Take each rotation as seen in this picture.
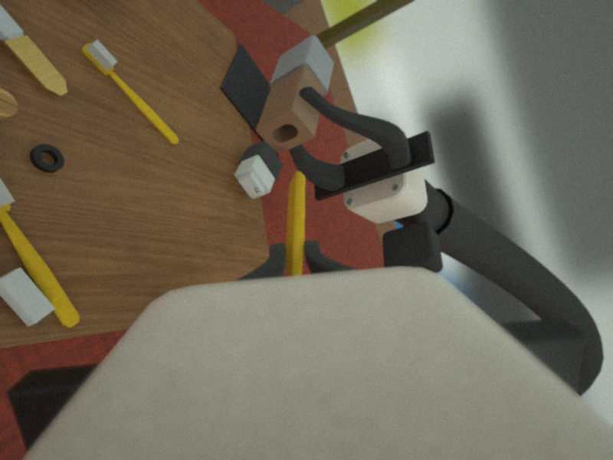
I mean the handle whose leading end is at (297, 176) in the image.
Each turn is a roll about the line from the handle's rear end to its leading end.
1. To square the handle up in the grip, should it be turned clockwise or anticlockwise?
Anticlockwise
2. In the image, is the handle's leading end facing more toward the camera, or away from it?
Away
